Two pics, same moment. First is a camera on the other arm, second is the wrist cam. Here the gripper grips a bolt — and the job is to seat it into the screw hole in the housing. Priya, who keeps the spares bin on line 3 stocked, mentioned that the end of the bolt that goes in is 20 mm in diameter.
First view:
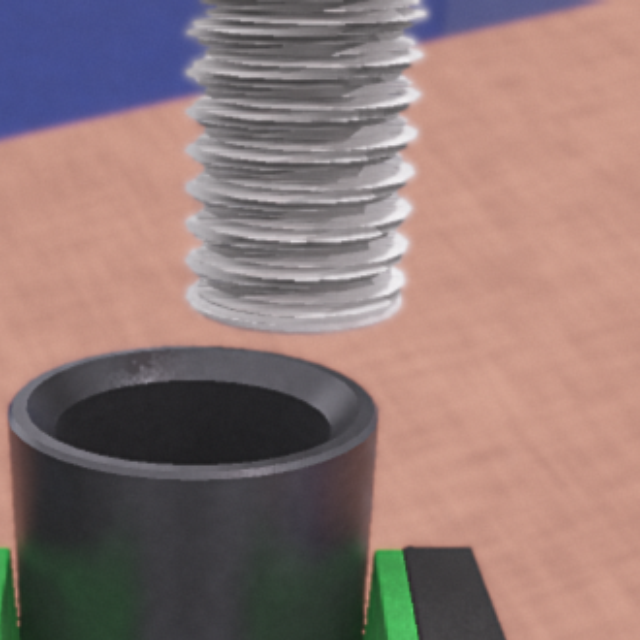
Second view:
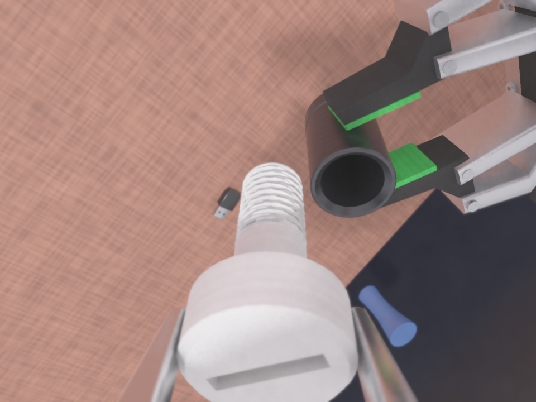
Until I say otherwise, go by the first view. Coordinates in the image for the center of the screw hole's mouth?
(192, 401)

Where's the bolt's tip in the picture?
(293, 305)

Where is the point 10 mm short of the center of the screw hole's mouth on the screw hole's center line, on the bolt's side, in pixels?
(193, 268)

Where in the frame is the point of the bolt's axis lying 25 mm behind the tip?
(305, 7)

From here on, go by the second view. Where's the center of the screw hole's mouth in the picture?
(353, 185)

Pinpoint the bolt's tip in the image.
(272, 186)

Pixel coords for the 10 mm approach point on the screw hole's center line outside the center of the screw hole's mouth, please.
(357, 204)

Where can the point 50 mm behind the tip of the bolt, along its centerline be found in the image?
(268, 308)

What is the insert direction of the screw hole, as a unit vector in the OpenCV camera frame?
[0.03, -0.60, 0.80]

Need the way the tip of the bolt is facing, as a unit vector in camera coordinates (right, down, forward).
[0.03, -0.60, 0.80]

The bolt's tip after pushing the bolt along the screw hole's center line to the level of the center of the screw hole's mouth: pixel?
(272, 186)

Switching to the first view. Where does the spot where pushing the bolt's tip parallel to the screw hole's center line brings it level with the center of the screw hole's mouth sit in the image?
(293, 306)

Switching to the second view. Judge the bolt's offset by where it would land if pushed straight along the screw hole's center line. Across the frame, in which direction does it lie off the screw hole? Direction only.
left

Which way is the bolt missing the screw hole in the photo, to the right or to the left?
It's missing it to the left.
